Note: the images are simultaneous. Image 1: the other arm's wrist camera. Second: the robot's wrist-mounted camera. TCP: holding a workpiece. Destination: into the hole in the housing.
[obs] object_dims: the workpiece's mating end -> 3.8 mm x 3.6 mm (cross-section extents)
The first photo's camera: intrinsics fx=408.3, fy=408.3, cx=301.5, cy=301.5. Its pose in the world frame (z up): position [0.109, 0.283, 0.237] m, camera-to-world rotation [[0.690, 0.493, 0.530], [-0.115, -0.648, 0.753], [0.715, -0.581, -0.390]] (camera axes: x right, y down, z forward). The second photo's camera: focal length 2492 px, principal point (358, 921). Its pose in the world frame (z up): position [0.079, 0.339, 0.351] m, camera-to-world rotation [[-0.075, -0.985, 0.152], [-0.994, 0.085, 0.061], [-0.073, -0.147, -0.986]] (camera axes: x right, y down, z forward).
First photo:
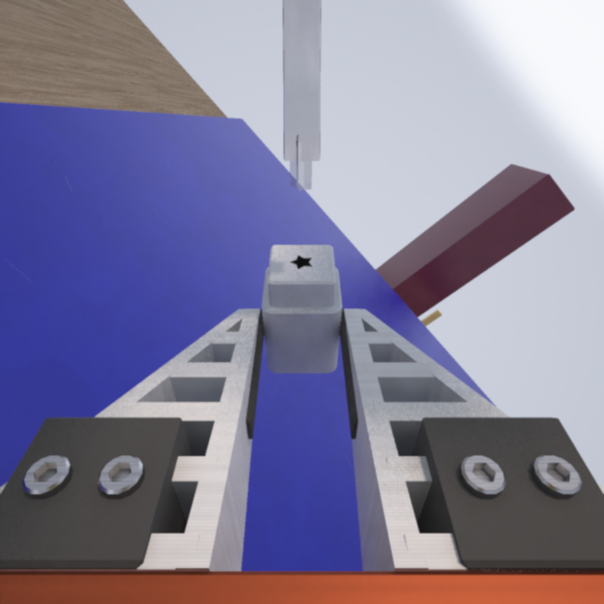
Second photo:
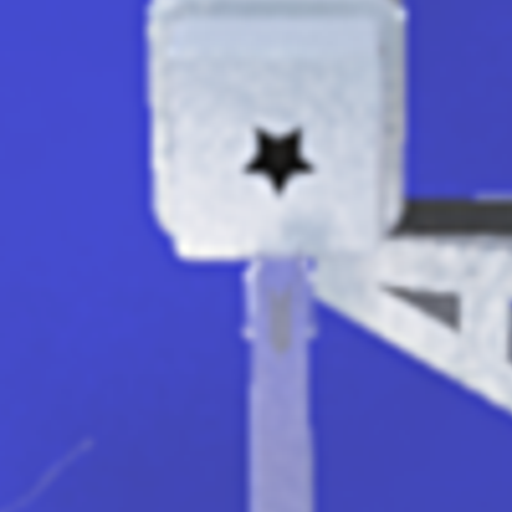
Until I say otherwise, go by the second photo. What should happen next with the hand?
It's lined up and straight, so push it straight in.
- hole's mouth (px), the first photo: (302, 262)
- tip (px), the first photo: (302, 186)
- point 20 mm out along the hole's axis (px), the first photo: (302, 163)
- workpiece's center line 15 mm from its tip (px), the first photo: (302, 90)
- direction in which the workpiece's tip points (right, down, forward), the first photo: [0.00, 0.74, 0.67]
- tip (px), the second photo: (279, 263)
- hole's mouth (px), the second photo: (278, 158)
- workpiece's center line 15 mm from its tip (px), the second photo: (280, 381)
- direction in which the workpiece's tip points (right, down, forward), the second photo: [-0.03, -0.61, 0.79]
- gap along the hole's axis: 15.9 mm
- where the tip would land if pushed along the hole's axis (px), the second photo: (278, 158)
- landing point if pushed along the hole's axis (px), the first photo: (302, 262)
